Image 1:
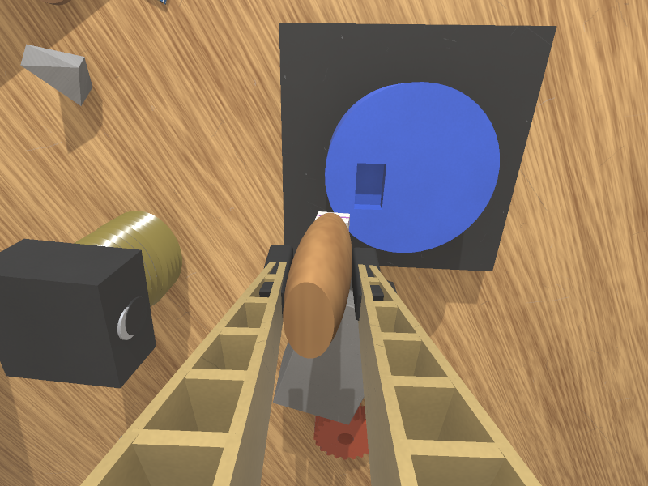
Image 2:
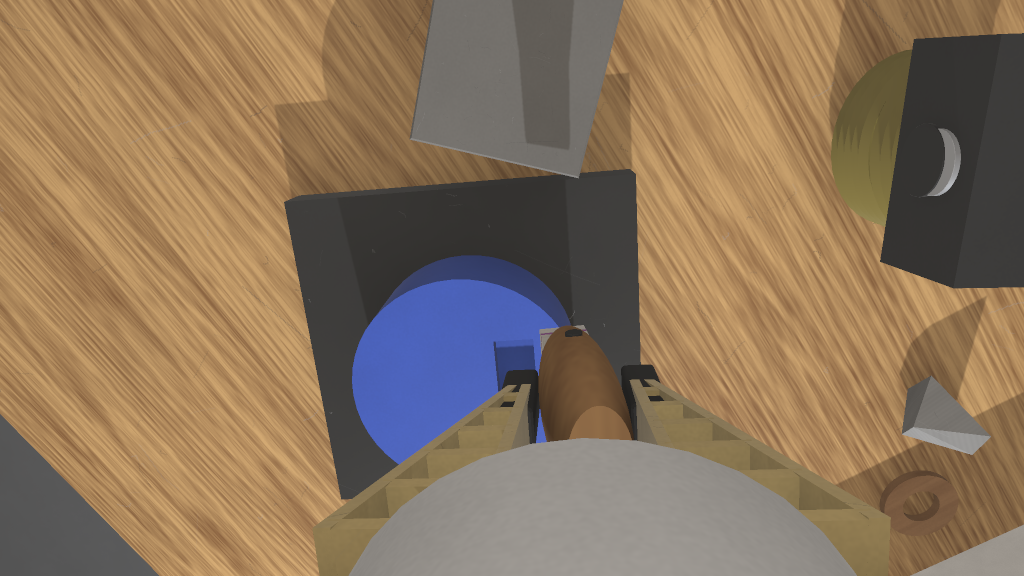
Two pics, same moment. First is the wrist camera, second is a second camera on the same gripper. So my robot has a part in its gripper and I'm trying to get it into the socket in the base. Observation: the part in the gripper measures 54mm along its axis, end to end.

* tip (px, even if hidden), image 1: [333, 235]
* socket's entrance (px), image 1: [369, 187]
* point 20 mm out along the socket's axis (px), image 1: [373, 200]
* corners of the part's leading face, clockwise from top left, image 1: [319, 211], [349, 213], [346, 258], [318, 255]
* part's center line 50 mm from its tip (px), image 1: [310, 313]
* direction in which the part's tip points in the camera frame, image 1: [0.16, -0.43, 0.89]
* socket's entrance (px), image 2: [515, 370]
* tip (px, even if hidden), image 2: [563, 360]
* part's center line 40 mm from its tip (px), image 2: [588, 429]
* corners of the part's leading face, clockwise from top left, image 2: [540, 329], [582, 325], [585, 390], [545, 394]
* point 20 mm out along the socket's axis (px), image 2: [513, 399]
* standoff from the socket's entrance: 25 mm
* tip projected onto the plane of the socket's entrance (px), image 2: [560, 328]
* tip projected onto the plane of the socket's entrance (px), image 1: [334, 214]
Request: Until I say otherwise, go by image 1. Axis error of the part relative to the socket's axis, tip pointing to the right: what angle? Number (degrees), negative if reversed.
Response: +6
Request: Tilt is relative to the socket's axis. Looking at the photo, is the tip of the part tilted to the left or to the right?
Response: To the right.
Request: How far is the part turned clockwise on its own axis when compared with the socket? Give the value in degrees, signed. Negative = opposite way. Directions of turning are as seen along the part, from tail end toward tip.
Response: 0
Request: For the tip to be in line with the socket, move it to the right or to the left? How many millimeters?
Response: right, 17 mm
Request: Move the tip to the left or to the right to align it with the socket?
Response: right
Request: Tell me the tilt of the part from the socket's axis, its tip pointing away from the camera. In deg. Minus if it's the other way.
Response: -1
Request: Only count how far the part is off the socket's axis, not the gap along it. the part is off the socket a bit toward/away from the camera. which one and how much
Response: away, 11 mm
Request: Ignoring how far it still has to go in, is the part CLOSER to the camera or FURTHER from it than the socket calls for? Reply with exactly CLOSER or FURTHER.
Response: FURTHER
